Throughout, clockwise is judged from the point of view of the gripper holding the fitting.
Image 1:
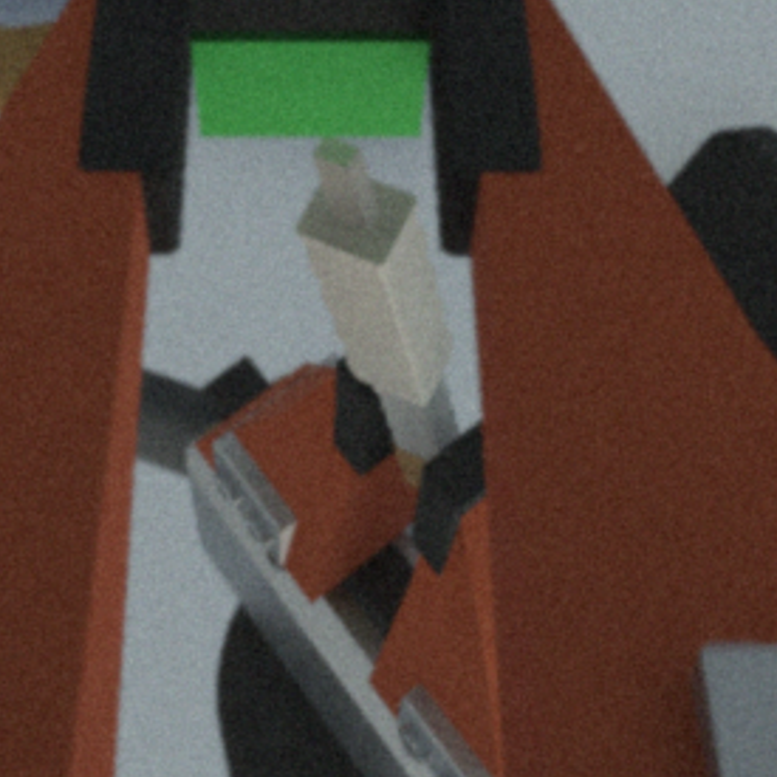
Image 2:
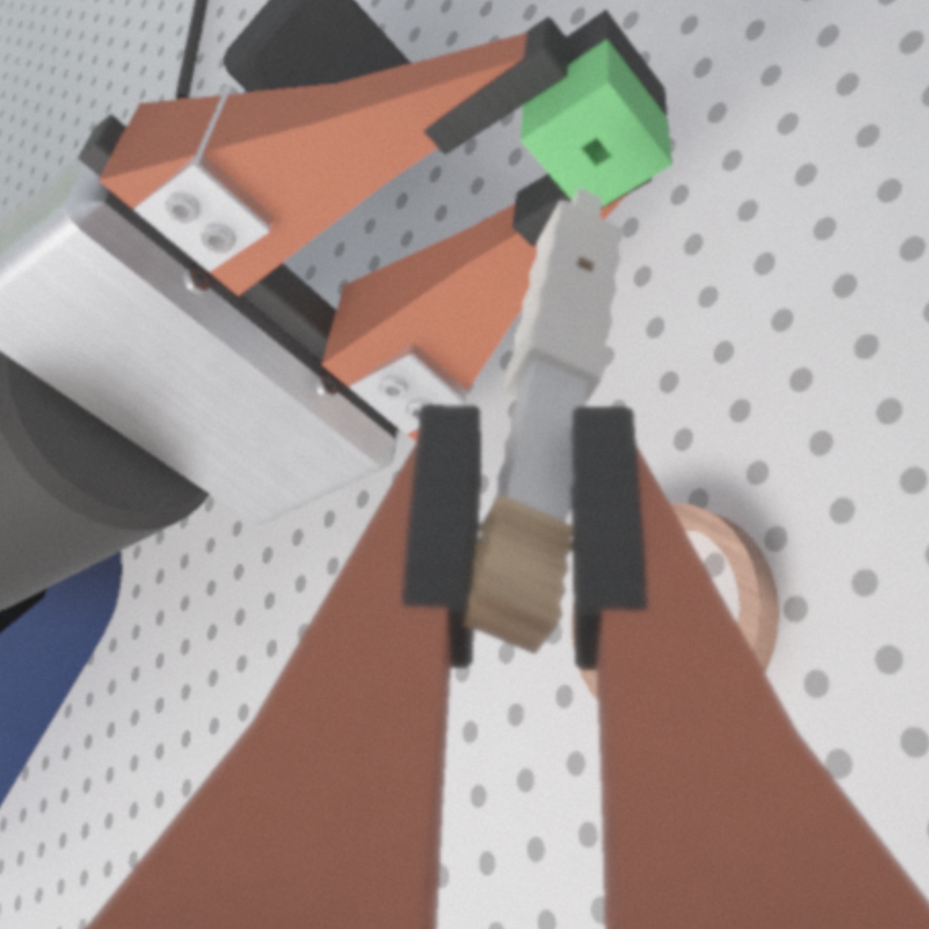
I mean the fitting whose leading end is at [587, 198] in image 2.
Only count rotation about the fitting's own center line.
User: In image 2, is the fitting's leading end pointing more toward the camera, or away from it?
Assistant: away
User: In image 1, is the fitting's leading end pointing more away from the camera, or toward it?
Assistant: toward
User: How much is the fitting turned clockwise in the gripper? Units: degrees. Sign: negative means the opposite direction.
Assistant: 25
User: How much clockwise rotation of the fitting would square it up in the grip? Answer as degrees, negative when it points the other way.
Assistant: -25
